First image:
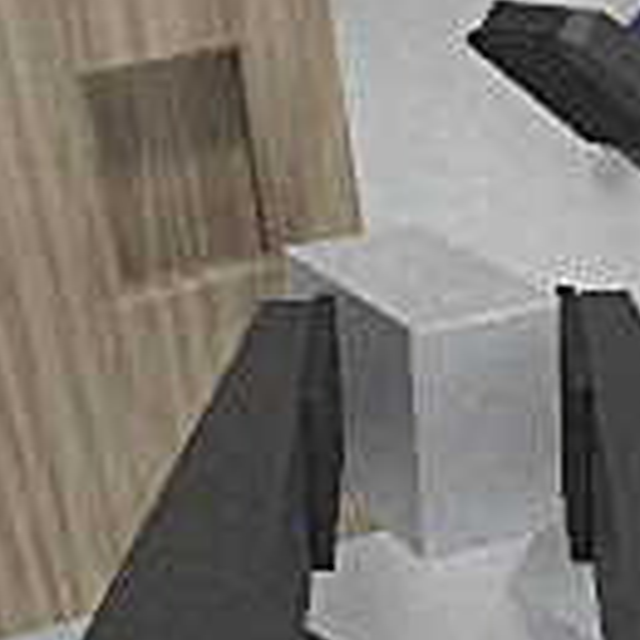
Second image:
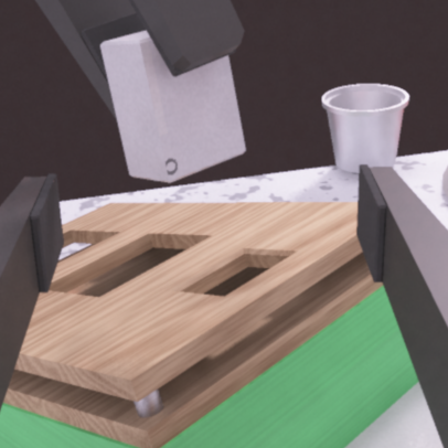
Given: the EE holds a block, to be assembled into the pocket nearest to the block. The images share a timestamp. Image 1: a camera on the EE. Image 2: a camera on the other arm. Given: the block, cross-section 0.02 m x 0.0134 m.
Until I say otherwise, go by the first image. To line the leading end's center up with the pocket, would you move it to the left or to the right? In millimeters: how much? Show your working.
Leading end at (354, 338), pocket at (183, 174)
Gap along the axis ≈ 28.3 mm
Pushed straight in, it lands at (265, 253)
Its miss has a component of 78.0 px to the right
Scale that way ≈ 9.52 px/mm
Offset = 78.0 / 9.52 = 8.2 mm
Final answer: 8.2 mm left
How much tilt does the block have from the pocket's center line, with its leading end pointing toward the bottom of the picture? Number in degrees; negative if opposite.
2
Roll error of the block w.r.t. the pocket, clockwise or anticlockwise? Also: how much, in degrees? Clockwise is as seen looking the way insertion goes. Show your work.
Across its leading end, its midline runs from (347, 240) to (361, 434)
Matched to the pocket, that would run from (339, 242) to (369, 432)
So it's rolled about 5° clockwise
Final answer: 5° clockwise
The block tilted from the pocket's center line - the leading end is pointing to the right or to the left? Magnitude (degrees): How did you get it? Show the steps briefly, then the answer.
Leading end at (354, 338)
20 mm back along its center line: (452, 403)
If it were straight, that would be at (433, 413)
The difference has a component of 19.8 px to the right
At about 11.24 px/mm, that's 19.8 / 11.24 = 1.8 mm
Its tail end leans asin(1.8 / 20) = 5° that way, so its leading end points to the left
Final answer: 5° left
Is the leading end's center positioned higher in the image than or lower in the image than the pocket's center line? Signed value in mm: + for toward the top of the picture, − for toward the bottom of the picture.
-9.3
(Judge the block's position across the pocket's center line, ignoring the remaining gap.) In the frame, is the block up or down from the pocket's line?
It's down from the line in the frame.
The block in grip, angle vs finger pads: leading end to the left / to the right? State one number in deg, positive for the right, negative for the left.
-26
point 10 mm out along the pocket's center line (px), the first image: (210, 199)
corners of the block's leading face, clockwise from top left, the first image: (284, 251), (409, 228), (420, 420), (300, 448)
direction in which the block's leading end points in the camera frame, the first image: [-0.46, -0.29, 0.84]
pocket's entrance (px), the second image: (234, 270)
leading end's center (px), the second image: (188, 165)
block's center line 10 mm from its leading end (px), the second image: (178, 117)
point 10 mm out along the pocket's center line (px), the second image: (222, 229)
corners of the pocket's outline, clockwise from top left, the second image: (175, 288), (243, 249), (292, 252), (224, 294)
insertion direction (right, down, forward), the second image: [0.26, 0.93, 0.24]
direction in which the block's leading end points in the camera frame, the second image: [0.18, 0.94, 0.30]
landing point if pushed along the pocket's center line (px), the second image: (224, 292)
